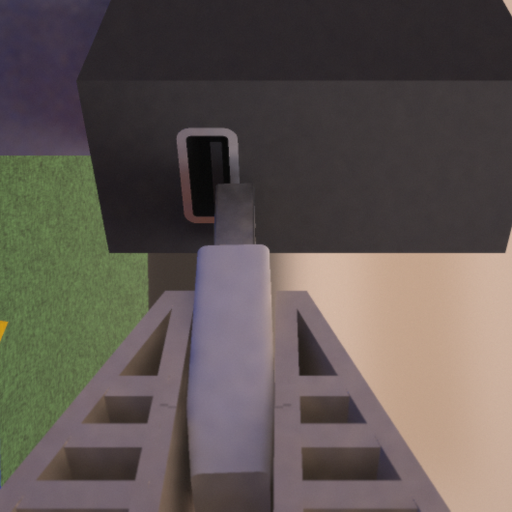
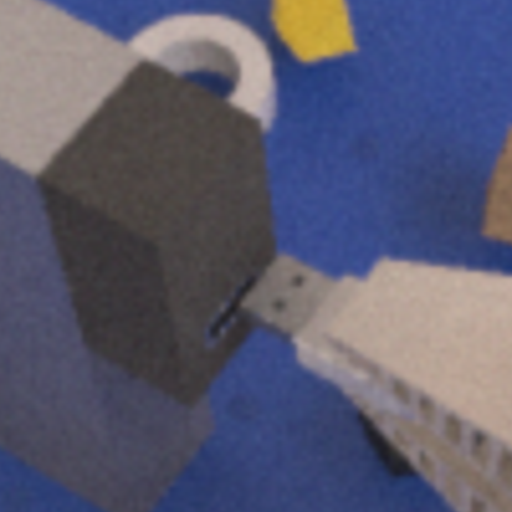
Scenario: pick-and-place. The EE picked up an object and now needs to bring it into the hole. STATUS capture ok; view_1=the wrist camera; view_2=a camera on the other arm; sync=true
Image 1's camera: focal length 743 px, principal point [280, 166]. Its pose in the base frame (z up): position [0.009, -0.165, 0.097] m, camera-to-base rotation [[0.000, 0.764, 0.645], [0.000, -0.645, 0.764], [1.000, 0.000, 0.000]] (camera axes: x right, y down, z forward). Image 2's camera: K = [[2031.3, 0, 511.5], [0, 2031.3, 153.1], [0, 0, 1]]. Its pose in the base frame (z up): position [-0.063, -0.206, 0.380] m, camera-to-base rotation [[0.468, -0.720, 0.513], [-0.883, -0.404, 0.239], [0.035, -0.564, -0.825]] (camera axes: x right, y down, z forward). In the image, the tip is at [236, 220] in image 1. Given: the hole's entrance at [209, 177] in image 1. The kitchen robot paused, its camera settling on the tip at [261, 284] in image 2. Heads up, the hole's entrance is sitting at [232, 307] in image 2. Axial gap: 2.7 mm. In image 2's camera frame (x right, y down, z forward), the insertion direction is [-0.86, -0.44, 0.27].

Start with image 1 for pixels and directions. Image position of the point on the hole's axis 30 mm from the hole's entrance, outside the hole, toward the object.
[184, 383]

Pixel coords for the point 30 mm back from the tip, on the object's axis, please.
[234, 439]

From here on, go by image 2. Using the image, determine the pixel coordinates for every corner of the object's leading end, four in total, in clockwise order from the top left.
[280, 250], [283, 265], [241, 318], [238, 304]

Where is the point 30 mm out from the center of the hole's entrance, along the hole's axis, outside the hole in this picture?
[386, 394]

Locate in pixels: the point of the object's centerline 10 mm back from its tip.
[311, 311]

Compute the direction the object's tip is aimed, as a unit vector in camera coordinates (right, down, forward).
[-0.86, -0.42, 0.30]

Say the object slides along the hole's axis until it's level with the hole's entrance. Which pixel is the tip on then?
[247, 277]

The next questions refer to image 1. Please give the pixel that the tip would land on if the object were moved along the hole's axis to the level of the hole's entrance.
[237, 206]

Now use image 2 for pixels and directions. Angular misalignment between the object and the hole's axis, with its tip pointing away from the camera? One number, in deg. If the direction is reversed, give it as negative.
2

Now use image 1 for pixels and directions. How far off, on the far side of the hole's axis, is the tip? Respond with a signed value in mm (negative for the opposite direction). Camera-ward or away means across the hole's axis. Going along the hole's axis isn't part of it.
4.1

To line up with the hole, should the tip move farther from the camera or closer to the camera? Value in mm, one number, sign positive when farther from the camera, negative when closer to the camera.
-4.1
